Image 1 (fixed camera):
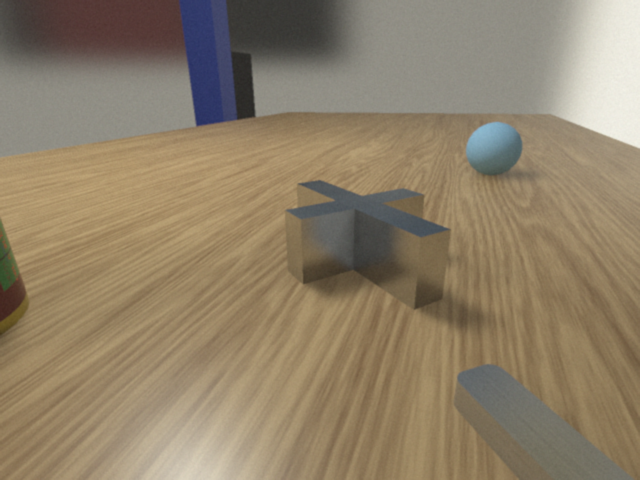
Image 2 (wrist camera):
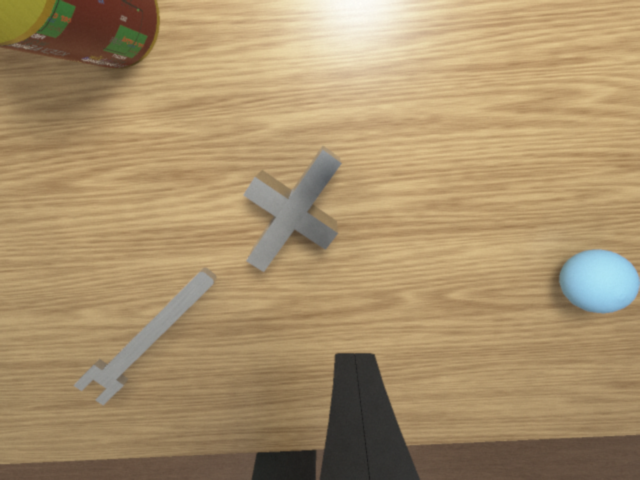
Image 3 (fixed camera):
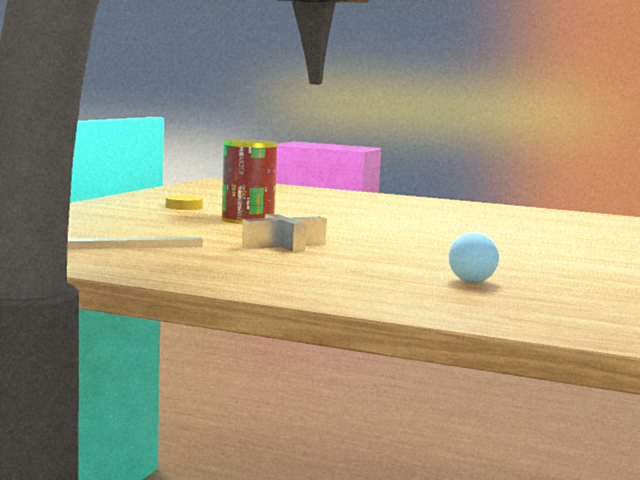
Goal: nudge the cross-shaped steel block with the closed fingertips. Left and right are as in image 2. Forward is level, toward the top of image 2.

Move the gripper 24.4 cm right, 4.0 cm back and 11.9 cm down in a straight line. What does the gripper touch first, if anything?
Nothing
